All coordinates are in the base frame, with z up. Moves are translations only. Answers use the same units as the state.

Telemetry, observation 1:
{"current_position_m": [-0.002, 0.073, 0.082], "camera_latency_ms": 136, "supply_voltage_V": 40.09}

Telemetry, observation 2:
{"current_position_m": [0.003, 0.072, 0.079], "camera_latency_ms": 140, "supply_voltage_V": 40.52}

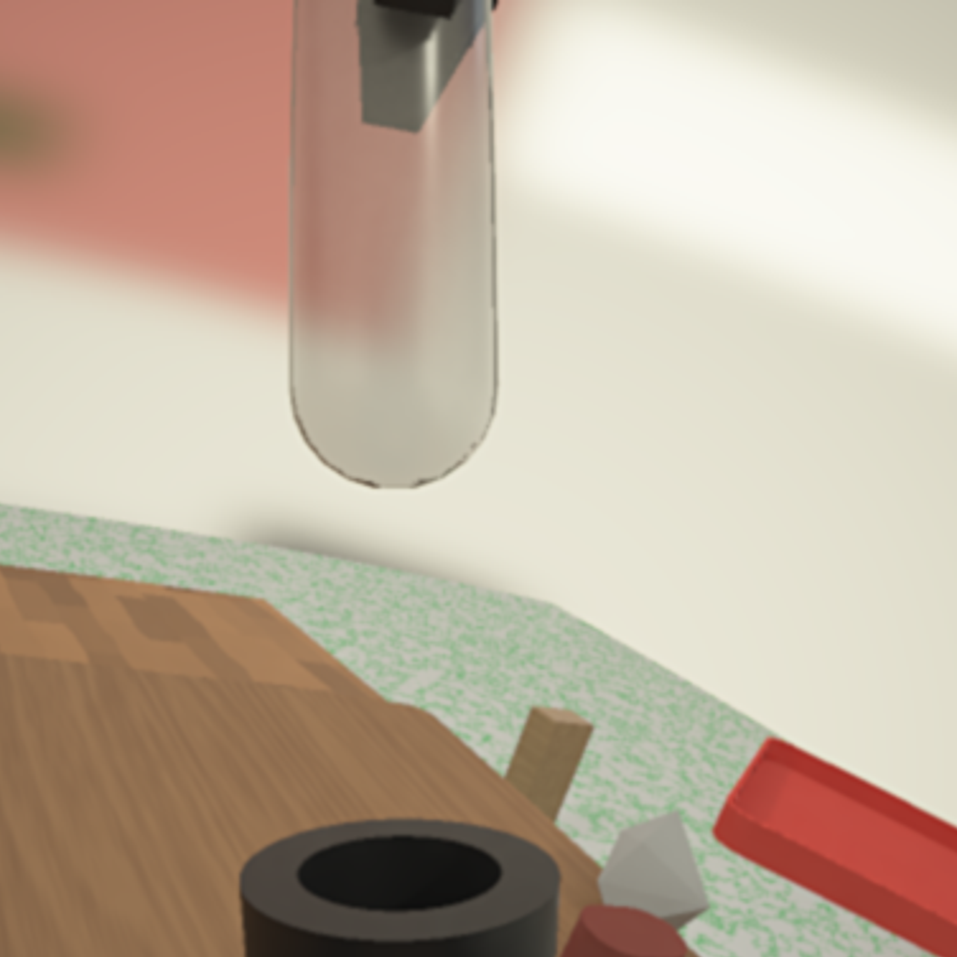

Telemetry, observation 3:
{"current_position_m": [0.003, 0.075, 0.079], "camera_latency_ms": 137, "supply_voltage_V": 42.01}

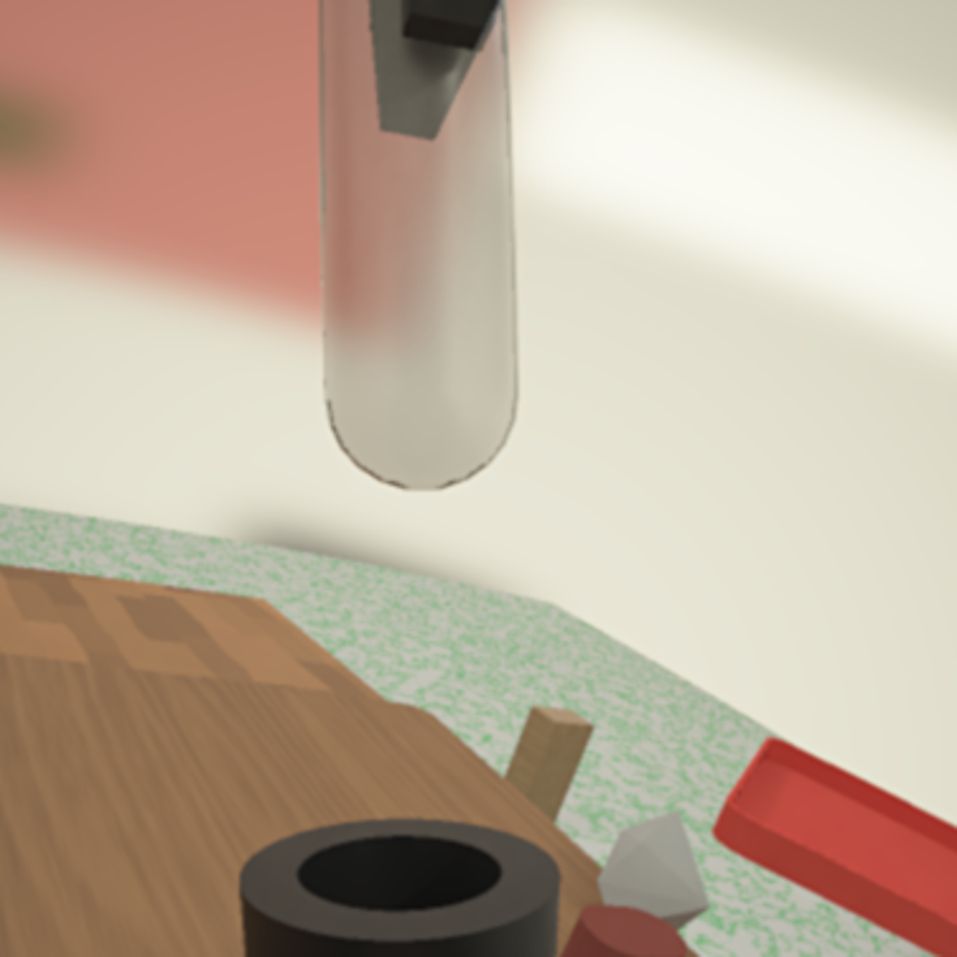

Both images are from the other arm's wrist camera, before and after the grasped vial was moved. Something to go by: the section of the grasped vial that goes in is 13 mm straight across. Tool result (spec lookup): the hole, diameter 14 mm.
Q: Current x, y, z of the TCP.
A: [0.003, 0.075, 0.079]
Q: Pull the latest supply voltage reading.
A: 42.01 V
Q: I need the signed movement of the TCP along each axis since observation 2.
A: [0.000, 0.003, 0.000]
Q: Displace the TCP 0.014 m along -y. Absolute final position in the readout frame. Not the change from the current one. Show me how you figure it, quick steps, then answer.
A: Now at [0.003, 0.075, 0.079]
Move by [0.000, -0.014, 0.000]
x: 0.003 + 0.000 = 0.003
y: 0.075 - 0.014 = 0.061
z: 0.079 + 0.000 = 0.079
Answer: [0.003, 0.061, 0.079]
